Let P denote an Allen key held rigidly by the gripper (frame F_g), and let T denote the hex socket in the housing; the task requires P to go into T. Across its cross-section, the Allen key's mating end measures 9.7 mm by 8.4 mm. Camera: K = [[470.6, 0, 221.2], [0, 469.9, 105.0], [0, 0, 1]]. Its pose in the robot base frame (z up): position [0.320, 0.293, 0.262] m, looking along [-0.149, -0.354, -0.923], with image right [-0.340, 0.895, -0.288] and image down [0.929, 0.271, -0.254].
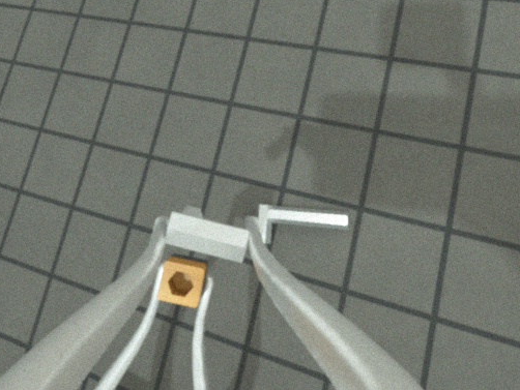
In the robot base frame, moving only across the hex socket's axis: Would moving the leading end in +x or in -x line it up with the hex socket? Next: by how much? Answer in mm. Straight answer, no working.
+x, 24.5 mm
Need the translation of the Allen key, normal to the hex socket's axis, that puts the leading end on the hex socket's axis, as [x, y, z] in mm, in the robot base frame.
[24.5, 4.0, -1.1]
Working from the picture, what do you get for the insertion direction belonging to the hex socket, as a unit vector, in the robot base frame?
[0.00, -0.26, -0.96]
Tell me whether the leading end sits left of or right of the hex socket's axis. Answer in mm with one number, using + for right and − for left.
4.4
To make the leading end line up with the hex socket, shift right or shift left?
left
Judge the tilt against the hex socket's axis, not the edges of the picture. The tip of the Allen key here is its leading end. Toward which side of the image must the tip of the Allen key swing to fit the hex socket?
Right
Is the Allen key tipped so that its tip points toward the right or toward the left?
Its tip points toward the left.
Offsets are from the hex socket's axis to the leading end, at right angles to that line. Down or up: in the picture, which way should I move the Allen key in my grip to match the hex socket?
down
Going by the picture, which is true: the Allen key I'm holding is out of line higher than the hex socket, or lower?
higher
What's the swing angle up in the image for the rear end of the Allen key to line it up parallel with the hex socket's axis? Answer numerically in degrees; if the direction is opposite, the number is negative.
1
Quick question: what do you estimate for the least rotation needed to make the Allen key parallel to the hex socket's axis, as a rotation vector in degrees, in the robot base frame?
[4, 1, 0]
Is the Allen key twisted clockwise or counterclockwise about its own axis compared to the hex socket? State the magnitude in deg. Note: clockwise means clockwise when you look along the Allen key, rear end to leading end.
clockwise, 3 degrees
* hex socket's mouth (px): (180, 284)
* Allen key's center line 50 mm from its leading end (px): (185, 231)
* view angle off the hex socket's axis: 13 degrees
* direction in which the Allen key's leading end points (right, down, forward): [-0.03, 0.16, 0.99]
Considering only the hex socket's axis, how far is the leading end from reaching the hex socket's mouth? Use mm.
Hard to tell when looking along the axis: about 0 to 17 mm. A side view would settle it.
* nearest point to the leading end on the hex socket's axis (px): (178, 286)
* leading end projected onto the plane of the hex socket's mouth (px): (192, 217)
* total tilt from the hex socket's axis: 4 degrees
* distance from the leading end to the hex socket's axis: 24.9 mm
